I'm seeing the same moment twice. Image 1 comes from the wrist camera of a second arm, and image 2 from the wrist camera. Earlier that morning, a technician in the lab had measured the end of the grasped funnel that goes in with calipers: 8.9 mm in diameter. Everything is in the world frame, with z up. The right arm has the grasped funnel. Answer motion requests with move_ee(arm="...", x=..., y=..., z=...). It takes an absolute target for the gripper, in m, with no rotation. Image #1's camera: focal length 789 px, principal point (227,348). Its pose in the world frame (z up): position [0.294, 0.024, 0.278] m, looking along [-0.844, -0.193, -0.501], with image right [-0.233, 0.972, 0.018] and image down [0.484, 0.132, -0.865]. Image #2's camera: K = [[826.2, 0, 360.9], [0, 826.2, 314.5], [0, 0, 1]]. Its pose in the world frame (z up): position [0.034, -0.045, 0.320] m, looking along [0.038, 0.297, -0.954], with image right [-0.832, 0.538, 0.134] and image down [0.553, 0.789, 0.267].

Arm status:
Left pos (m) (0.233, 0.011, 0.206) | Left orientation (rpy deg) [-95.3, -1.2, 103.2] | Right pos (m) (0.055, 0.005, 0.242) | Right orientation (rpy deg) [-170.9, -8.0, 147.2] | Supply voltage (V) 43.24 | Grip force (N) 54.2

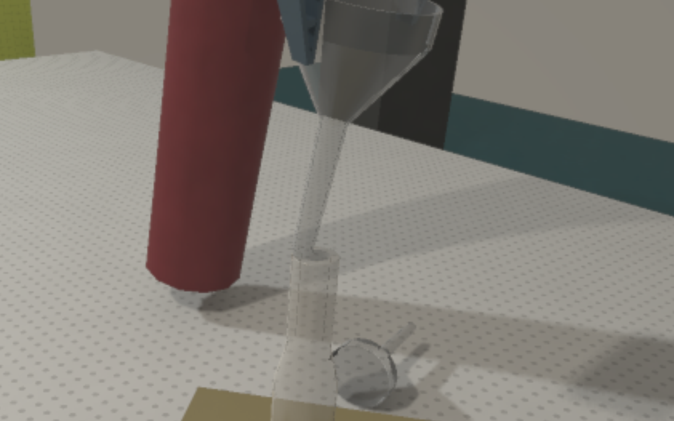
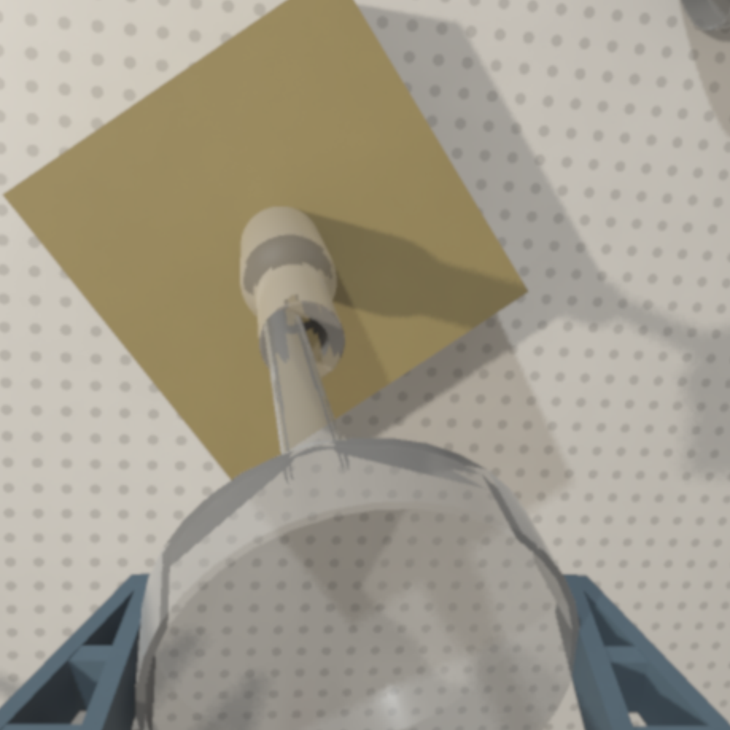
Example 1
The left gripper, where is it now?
(0.233, 0.011, 0.206)

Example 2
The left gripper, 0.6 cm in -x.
move_ee(arm="left", x=0.227, y=0.011, z=0.206)
